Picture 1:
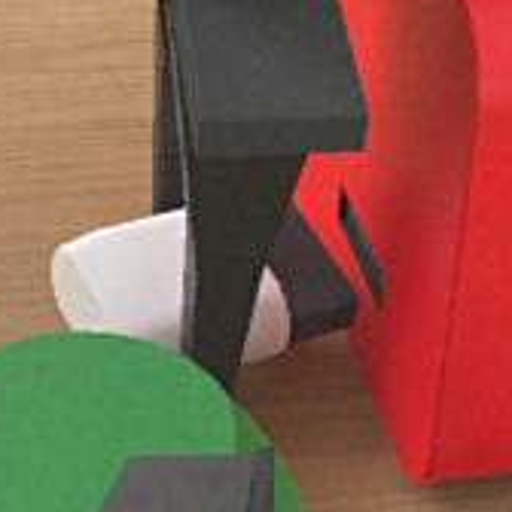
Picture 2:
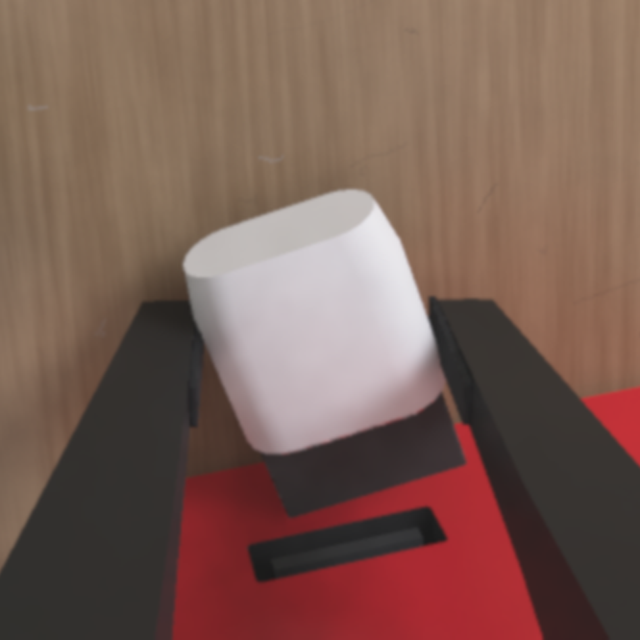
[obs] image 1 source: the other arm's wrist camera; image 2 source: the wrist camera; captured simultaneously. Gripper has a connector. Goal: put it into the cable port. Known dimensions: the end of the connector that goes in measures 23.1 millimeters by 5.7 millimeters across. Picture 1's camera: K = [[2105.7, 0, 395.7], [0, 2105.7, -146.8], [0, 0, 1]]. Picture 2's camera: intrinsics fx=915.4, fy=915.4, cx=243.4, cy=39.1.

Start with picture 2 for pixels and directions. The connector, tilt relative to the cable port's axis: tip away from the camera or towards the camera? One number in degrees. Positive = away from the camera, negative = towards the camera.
5

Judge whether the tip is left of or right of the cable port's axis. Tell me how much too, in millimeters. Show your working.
Tip at [374, 476], cable port at [347, 542]
Gap along the axis ≈ 4.2 mm
Pushed straight in, it lands at [375, 505]
Its miss has a component of 31.2 px right
Scale that way ≈ 8.16 px/mm
Offset = 31.2 / 8.16 = 3.8 mm
Answer: 3.8 mm right

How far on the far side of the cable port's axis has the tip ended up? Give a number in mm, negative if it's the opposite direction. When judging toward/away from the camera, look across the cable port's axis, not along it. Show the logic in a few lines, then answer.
Picture 2: tip at [374, 476], cable port at [347, 542]
Picture 1: tip at [319, 256], cable port at [360, 246]
Let g be the gap along the axis, d the offset away from picture 2's camera, and s the offset to the right in picture 2
s ≈ 3.8 mm
In picture 2 it looks 7.2 mm out along the axis: 0.75 g + 0.67 d - 0.01 s = 7.2
In picture 1 it looks 6.0 mm out along the axis: 0.96 g + 0.21 d + 0.17 s = 6.0
Solving: g = 4.3 mm, d = 6.0 mm
Answer: 6.0

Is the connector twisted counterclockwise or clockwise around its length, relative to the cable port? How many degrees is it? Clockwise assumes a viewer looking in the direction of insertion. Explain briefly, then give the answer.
Across its tip, its midline runs from [287, 503] to [462, 449]
Matched to the cable port, that would run from [290, 516] to [456, 437]
So it's rolled about 11° clockwise
Answer: 11 deg clockwise
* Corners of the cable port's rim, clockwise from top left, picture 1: [340, 181], [385, 278], [381, 315], [337, 217]
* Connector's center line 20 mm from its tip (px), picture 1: [194, 290]
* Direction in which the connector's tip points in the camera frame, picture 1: [0.84, -0.13, 0.52]
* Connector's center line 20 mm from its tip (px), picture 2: [323, 347]
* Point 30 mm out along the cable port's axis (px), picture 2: [332, 316]
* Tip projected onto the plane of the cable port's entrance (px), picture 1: [347, 253]
